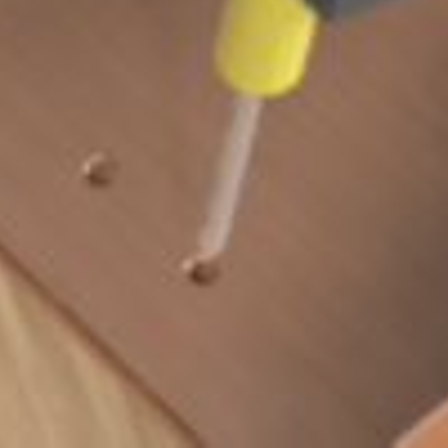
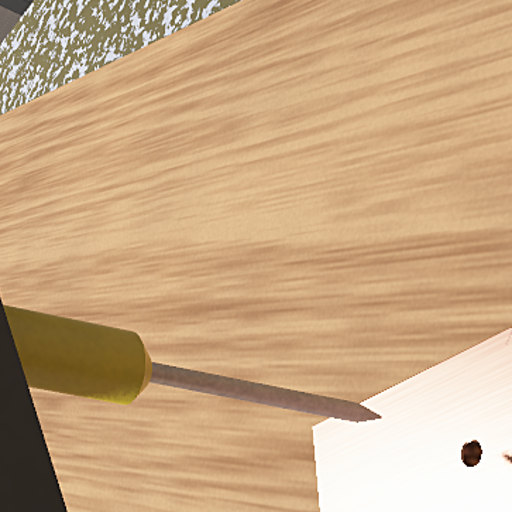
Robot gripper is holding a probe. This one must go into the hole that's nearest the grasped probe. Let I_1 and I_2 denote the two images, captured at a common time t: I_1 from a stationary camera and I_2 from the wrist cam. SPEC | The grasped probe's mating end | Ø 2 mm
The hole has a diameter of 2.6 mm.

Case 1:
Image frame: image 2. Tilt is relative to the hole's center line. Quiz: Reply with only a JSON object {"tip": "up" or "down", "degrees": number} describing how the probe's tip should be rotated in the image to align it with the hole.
{"tip": "down", "degrees": 10}

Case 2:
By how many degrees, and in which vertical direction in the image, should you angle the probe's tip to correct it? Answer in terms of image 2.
10° down

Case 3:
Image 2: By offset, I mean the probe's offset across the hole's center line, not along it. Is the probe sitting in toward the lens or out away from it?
out

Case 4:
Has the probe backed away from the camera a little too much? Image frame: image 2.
Yes

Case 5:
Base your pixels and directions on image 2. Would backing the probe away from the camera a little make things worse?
Yes
